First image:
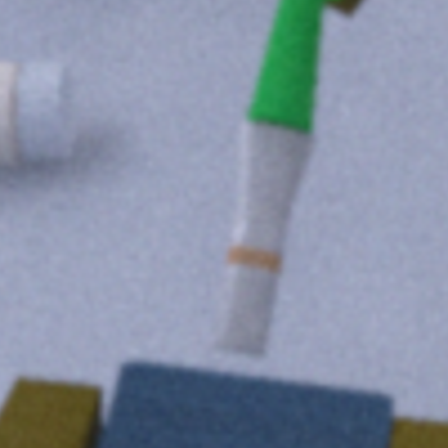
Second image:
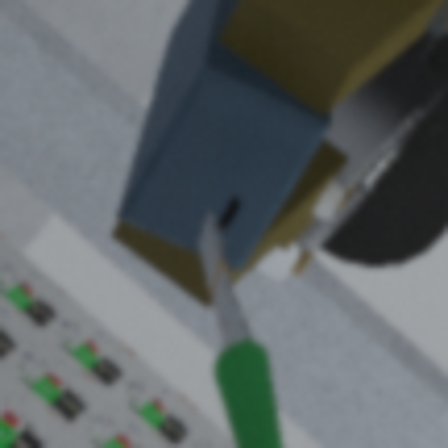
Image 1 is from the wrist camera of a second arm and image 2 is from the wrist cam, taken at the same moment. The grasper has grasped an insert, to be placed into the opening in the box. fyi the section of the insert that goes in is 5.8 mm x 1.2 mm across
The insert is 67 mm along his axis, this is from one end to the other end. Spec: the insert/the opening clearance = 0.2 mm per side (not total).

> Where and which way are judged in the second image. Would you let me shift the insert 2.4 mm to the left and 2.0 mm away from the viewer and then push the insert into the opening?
No. That move goes the wrong way. Tilt the insert's rear end 16 degrees to the left and 6 degrees toward the viewer, pivoting on its leading end. Twist it 15 degrees clockwise, as seen from its rear end. Shift the insert 2.4 mm to the right and 2.0 mm away from the viewer. Then slide it straight in.
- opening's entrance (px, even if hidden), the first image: x=211, y=394
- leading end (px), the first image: x=238, y=351
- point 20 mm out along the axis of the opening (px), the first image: x=250, y=228
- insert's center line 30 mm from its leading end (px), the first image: x=287, y=84
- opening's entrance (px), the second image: x=229, y=214
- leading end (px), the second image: x=208, y=227
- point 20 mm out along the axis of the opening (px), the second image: x=213, y=304
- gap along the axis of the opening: 6.8 mm
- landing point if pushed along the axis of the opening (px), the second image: x=213, y=199
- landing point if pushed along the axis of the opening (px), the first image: x=224, y=410
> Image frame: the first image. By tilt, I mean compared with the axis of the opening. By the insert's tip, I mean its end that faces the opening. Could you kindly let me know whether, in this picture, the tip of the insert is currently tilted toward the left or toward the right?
The tip is tilted toward the right.
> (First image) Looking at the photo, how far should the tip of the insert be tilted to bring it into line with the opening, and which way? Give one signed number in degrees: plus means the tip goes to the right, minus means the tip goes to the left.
-3°
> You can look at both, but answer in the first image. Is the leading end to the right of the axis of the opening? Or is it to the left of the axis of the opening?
right
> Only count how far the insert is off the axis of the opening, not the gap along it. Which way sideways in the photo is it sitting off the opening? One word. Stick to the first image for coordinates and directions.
right
